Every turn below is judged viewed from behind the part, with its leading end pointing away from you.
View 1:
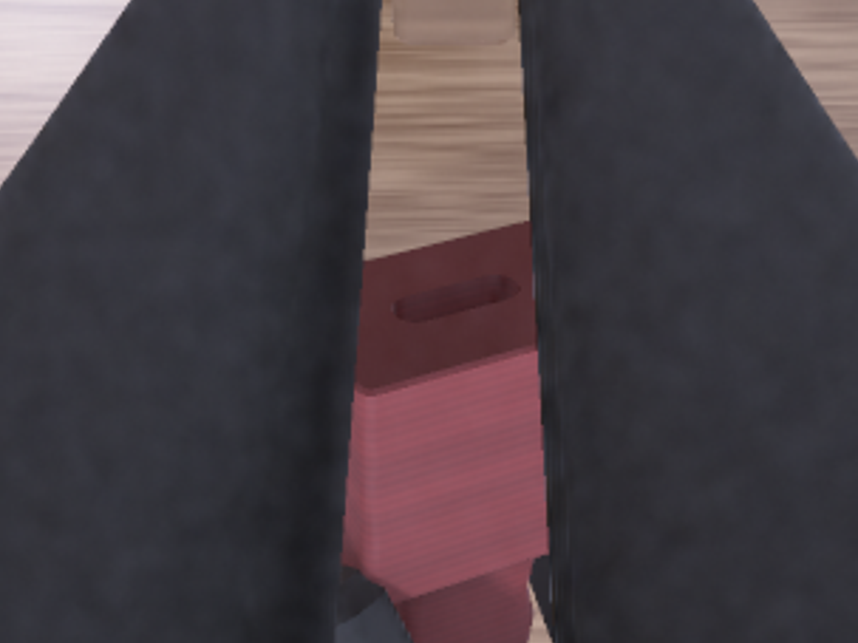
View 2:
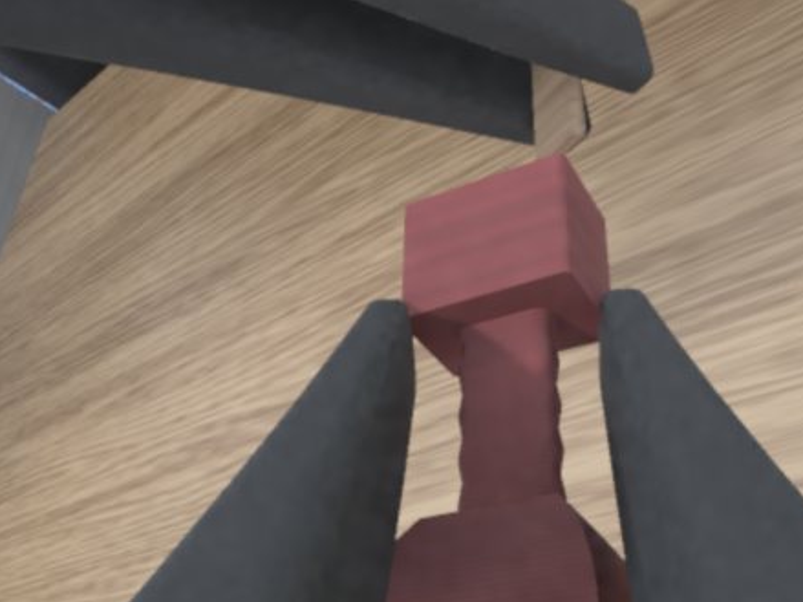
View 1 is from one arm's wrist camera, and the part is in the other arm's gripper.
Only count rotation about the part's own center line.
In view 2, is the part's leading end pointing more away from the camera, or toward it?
away
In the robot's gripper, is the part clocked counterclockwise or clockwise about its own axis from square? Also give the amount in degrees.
23 degrees counterclockwise
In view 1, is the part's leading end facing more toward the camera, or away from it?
toward
